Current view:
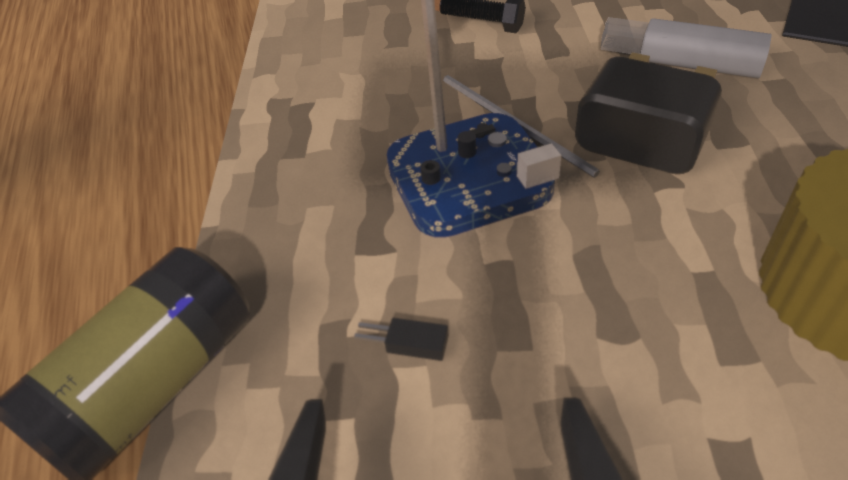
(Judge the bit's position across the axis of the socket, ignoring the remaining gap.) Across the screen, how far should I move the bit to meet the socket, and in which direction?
4.0 mm to the left
